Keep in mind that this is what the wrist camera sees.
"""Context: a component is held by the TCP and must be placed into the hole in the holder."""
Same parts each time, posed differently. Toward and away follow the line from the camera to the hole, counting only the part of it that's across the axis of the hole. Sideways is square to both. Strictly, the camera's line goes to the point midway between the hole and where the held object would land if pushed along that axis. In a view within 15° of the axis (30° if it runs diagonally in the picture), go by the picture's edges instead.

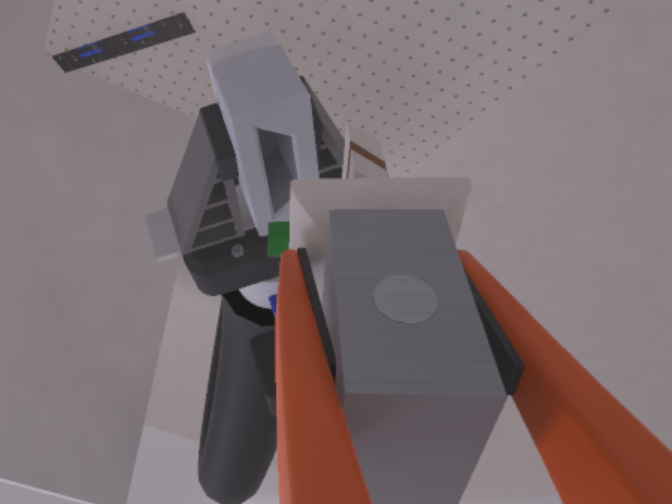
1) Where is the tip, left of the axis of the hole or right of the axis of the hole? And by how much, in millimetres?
Right, 18.7 mm
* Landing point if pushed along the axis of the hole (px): (340, 135)
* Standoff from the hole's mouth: 11.5 mm

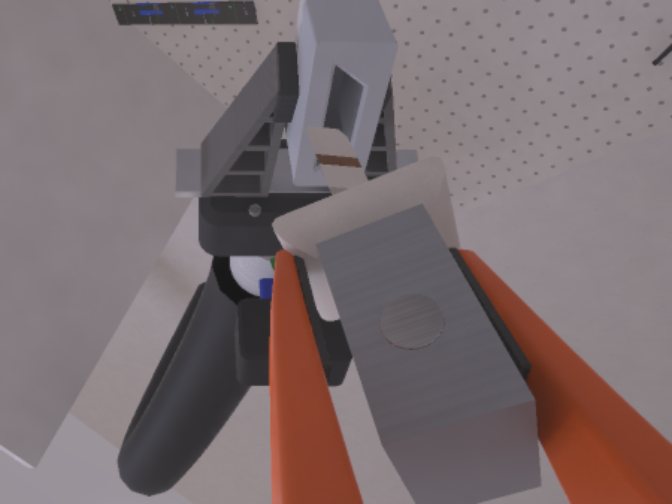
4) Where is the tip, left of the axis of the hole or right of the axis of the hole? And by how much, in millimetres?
Left, 3.9 mm
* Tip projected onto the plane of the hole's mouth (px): (324, 116)
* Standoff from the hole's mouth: 17.3 mm

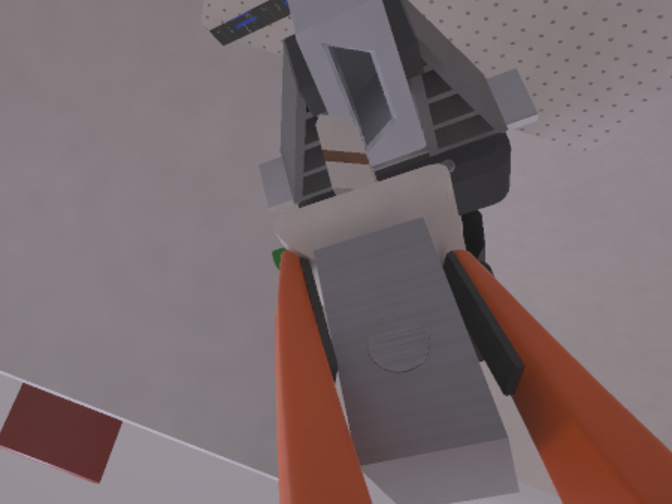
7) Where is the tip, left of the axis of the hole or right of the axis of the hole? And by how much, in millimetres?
Left, 8.1 mm
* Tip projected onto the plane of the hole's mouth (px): (338, 116)
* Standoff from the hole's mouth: 11.3 mm

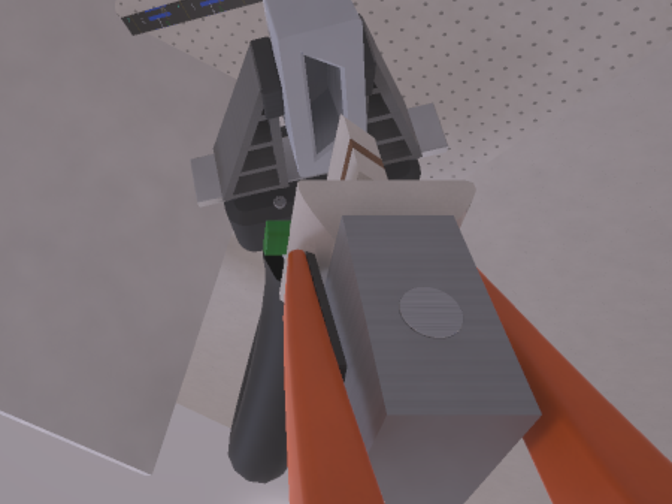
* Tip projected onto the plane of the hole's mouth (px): (329, 114)
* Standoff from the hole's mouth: 17.1 mm

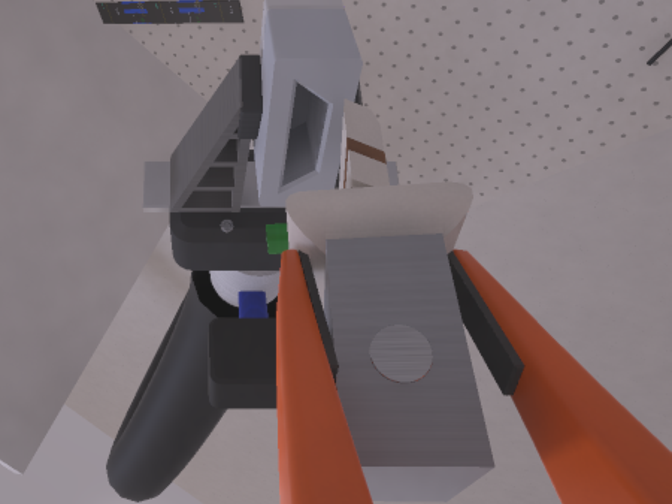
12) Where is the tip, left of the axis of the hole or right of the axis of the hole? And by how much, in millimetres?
Right, 12.5 mm
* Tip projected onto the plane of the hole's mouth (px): (351, 119)
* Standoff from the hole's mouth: 5.6 mm

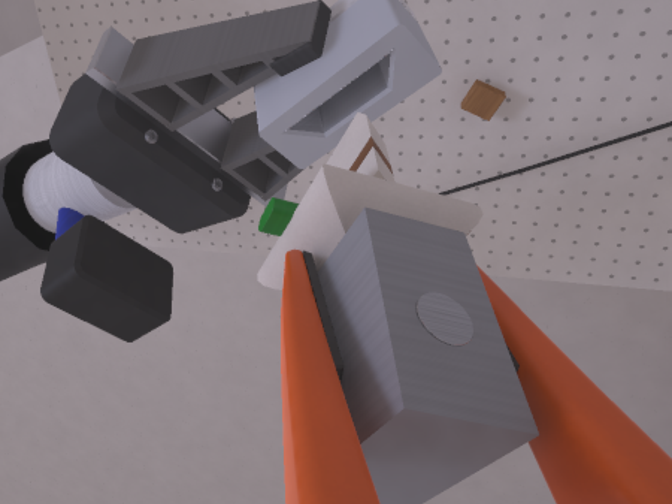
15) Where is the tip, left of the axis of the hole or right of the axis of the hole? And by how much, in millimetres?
Left, 3.8 mm
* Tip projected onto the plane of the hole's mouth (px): (332, 103)
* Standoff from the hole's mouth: 22.0 mm
